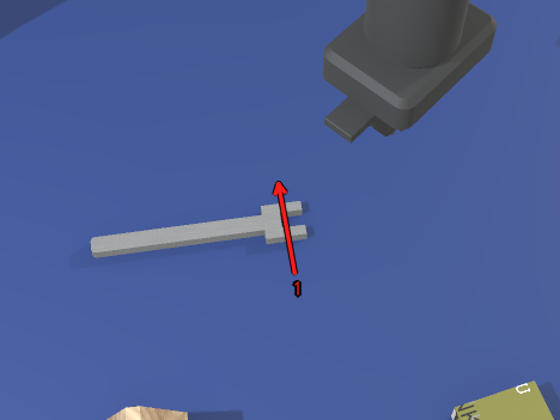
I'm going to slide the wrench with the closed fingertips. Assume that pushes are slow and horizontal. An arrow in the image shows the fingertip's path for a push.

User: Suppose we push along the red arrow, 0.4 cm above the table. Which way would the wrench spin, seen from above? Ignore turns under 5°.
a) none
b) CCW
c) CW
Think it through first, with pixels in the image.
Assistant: The push goes from (294, 273) to (278, 183).
In the image, it goes mostly up.
The center of mass is at (208, 232).
The push's line passes right of the center of mass.
Pushing up, right of the center of mass, turns it counterclockwise.
Answer: b
